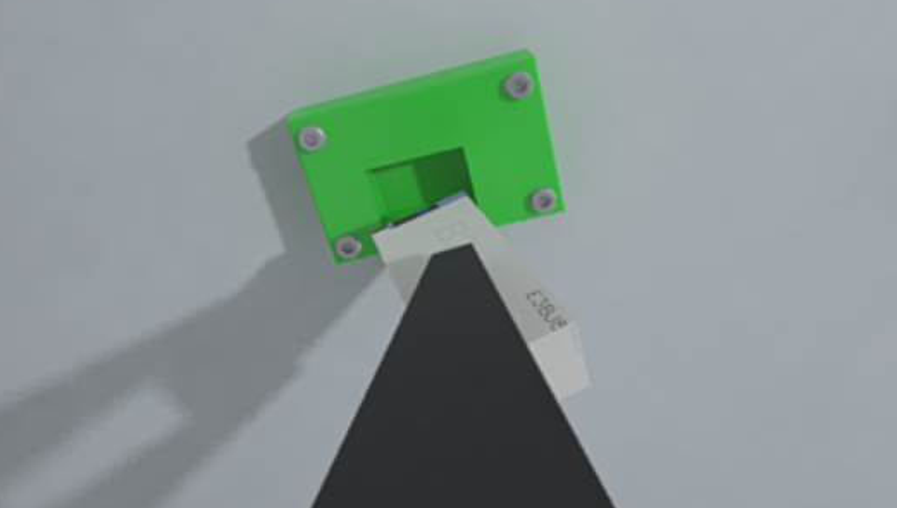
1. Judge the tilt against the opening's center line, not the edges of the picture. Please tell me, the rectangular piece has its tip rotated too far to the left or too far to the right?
Too far to the left.
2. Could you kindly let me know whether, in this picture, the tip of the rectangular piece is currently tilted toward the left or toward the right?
The tip is tilted toward the left.
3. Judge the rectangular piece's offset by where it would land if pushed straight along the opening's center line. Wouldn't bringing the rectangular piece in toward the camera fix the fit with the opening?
Yes
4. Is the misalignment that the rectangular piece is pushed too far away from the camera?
Yes
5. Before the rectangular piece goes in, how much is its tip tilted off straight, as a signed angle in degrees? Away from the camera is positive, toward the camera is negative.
-4.6°
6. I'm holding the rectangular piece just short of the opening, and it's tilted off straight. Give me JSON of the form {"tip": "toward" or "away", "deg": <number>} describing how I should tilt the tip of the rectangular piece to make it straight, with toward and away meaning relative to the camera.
{"tip": "away", "deg": 4.6}
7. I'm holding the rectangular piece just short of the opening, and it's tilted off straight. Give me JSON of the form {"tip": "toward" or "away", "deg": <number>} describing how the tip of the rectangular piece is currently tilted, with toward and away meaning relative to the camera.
{"tip": "toward", "deg": 4.6}
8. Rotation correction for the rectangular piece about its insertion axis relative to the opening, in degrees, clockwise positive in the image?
+3.7
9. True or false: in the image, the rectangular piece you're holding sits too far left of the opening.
False
